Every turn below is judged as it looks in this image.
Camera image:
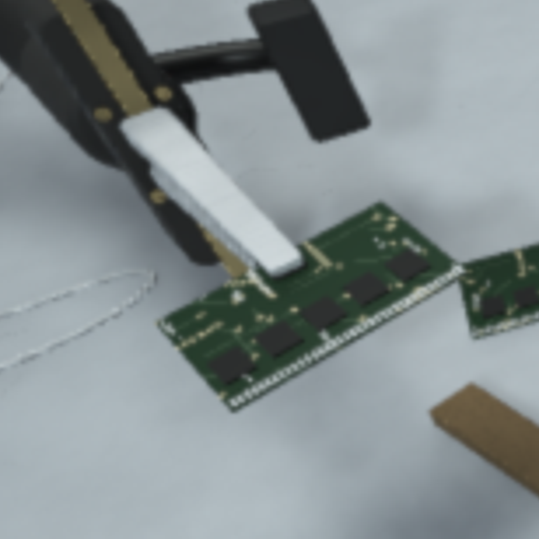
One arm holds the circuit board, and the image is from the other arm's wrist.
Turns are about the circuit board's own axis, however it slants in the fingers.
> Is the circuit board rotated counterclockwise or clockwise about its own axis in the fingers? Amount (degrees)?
4 degrees counterclockwise
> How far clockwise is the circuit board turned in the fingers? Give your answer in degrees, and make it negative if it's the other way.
-4
